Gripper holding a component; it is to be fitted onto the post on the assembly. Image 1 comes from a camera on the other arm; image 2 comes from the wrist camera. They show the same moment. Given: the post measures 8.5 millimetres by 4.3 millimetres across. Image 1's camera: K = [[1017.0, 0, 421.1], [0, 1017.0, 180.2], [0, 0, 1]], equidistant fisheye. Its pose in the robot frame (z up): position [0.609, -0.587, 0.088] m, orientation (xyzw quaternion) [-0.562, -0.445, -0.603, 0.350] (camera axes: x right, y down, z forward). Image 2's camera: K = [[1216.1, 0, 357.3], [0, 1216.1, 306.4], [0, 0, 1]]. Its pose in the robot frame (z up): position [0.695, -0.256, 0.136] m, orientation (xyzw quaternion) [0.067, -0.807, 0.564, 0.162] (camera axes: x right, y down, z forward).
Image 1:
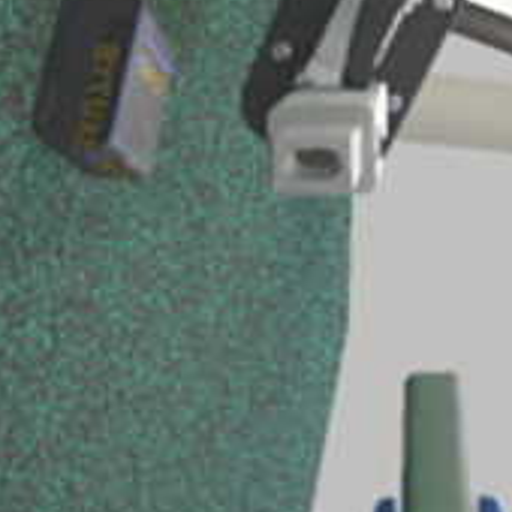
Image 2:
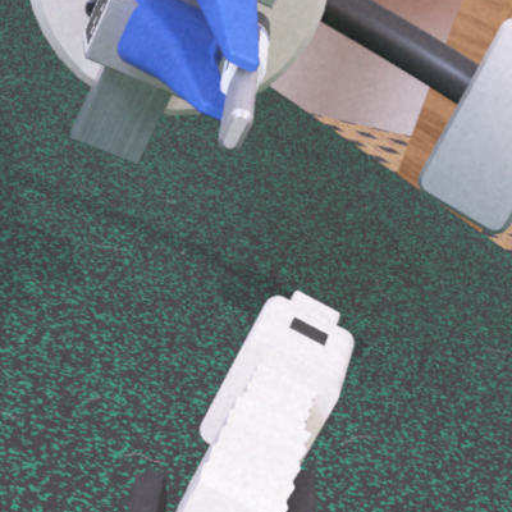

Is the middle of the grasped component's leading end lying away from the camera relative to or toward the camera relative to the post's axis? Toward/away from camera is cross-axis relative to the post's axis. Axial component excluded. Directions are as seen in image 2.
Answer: away
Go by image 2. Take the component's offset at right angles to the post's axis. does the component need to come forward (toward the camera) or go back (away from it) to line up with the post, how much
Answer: forward, 25.3 mm
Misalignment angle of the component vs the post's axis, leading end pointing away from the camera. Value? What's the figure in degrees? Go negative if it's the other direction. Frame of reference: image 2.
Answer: +4.9
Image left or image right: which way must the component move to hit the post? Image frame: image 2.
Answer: Image left
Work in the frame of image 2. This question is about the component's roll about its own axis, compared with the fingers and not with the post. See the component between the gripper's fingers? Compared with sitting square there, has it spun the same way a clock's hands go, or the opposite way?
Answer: It has spun the same way as a clock's hands, by 27.1°.
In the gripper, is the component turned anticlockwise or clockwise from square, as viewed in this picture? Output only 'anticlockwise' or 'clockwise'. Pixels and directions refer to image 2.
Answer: clockwise
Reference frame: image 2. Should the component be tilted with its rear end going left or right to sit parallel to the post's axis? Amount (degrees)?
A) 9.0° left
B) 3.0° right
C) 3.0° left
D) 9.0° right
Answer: D
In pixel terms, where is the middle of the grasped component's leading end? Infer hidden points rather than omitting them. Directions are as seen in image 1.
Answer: [312, 164]
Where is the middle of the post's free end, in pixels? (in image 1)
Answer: [434, 380]
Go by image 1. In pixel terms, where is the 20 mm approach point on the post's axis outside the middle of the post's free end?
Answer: [432, 310]
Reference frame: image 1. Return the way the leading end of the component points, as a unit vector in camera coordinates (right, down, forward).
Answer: [-0.02, 0.20, -0.98]
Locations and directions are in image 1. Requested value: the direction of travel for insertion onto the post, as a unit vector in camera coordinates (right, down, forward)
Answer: [0.00, 0.37, -0.93]
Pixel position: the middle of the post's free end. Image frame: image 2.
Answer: [235, 132]
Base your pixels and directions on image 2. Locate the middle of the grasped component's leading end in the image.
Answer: [301, 332]
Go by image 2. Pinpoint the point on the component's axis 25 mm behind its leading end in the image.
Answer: [276, 392]
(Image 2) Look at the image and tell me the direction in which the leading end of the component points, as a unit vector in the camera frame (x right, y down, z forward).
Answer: [0.10, -0.33, 0.94]
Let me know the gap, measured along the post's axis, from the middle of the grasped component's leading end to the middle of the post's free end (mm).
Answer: 26.7
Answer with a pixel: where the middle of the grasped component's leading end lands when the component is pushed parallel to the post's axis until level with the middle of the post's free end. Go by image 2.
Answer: [300, 268]
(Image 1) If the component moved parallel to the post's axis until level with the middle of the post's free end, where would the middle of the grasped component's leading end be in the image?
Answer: [292, 237]
